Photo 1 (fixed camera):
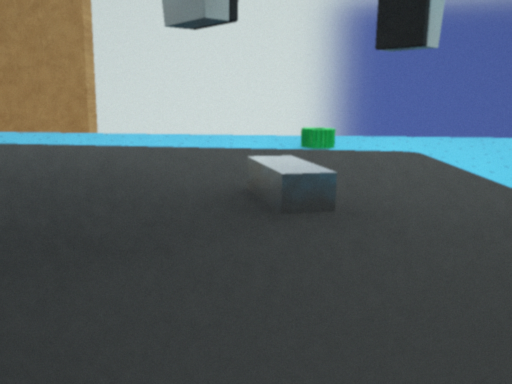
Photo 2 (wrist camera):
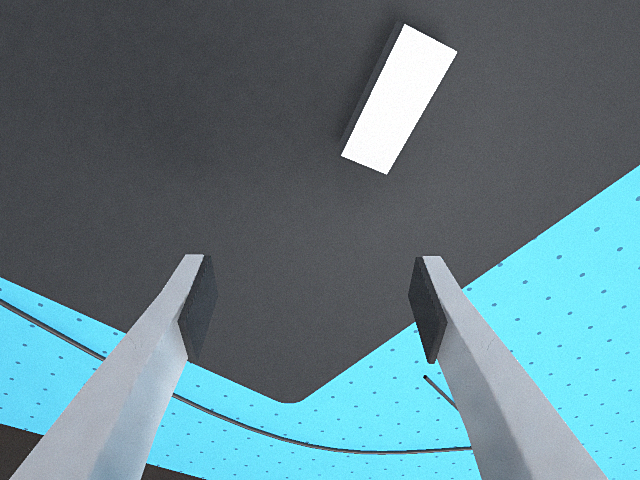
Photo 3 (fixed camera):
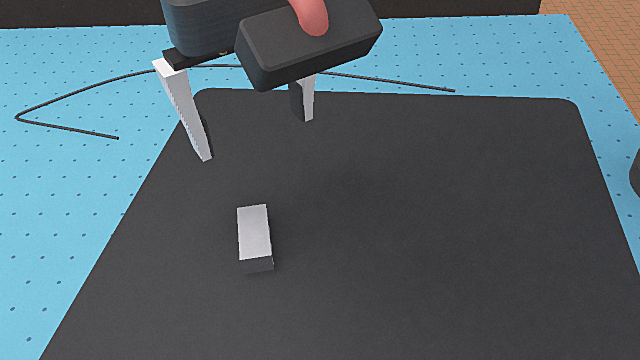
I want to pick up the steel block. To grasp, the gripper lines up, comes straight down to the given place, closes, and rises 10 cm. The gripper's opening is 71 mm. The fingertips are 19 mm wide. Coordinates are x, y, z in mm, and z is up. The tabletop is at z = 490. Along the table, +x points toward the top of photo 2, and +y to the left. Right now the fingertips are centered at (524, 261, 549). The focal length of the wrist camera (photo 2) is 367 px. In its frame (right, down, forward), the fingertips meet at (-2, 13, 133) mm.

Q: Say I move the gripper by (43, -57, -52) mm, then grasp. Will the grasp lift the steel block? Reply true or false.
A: false

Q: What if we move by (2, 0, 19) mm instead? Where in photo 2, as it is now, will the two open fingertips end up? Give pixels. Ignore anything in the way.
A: (200, 312) and (425, 312)

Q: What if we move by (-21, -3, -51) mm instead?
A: (250, 241) and (390, 242)

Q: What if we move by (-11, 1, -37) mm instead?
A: (235, 241) and (389, 242)
